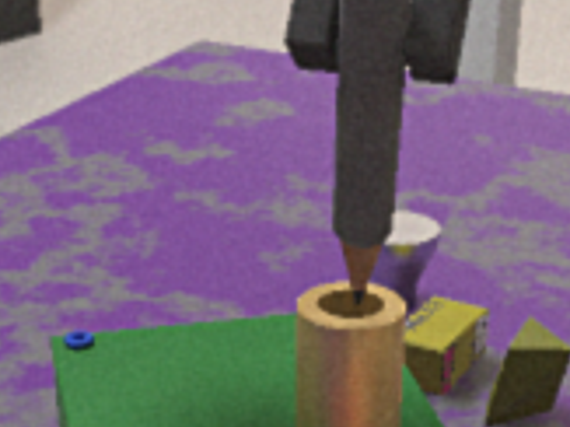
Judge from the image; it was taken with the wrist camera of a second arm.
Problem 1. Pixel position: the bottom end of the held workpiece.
[357, 303]

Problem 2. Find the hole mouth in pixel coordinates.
[351, 303]

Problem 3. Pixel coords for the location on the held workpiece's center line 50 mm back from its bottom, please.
[371, 75]

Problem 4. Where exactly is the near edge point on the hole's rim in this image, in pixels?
[350, 318]

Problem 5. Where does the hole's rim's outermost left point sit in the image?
[316, 302]

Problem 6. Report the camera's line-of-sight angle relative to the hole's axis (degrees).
65°

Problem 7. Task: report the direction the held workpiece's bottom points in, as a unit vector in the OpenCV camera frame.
[-0.04, 0.59, 0.81]

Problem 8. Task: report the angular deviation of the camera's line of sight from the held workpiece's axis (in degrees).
42°

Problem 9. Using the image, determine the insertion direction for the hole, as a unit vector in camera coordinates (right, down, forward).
[-0.03, 0.86, 0.51]

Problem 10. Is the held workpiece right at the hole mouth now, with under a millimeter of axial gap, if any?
yes

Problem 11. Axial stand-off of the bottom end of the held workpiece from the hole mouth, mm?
0.4 mm

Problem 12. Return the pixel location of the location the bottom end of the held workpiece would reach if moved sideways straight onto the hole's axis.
[351, 301]

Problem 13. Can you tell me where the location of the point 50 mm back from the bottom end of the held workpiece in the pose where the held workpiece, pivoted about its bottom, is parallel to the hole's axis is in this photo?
[365, 13]

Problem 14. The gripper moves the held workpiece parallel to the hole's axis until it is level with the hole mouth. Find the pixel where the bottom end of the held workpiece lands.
[357, 304]

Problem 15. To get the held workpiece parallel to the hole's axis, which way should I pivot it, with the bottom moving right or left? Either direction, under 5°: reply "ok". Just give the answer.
ok

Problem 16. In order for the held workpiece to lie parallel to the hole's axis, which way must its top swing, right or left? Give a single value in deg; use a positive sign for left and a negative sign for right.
1

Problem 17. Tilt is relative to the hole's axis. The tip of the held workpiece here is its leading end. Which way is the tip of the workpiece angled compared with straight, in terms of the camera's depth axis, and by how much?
Away from the camera, 23°

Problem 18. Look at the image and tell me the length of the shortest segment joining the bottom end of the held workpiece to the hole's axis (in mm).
1.3 mm
